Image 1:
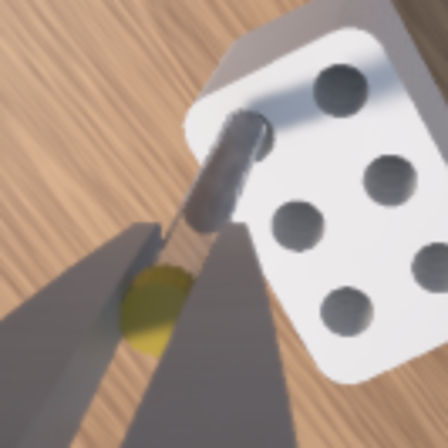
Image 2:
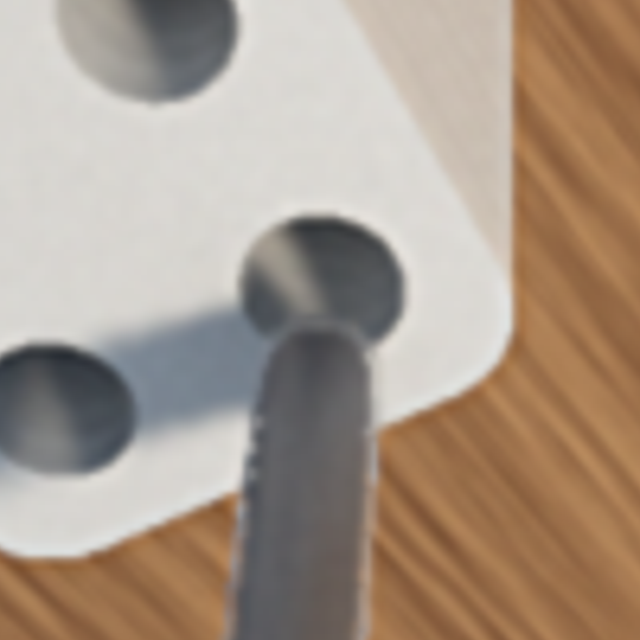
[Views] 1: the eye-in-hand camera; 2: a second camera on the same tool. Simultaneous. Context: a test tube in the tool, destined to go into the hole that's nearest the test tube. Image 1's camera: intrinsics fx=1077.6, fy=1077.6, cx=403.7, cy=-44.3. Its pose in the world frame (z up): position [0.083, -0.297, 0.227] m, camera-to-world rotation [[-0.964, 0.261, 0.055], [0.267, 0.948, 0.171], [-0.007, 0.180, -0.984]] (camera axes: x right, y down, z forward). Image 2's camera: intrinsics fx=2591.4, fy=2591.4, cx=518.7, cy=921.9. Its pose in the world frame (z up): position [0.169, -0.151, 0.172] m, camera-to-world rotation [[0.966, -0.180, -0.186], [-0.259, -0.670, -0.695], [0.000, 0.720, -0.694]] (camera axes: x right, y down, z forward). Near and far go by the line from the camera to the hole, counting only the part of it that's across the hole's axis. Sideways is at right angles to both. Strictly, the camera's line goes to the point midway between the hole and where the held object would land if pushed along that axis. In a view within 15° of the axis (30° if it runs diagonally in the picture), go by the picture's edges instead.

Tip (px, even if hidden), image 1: [245, 126]
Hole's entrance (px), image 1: [247, 137]
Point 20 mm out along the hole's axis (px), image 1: [230, 177]
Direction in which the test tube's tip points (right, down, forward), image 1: [0.01, -0.18, 0.98]
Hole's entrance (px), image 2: [322, 289]
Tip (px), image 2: [320, 362]
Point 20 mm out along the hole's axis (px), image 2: [305, 476]
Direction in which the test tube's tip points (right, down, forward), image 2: [0.00, -0.72, 0.69]
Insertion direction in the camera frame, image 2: [0.00, -0.72, 0.69]
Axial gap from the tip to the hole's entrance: 3.3 mm
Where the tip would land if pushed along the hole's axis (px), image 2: [322, 334]
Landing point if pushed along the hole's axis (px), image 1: [247, 121]

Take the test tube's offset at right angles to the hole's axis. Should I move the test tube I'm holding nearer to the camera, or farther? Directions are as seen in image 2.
I should move it nearer.
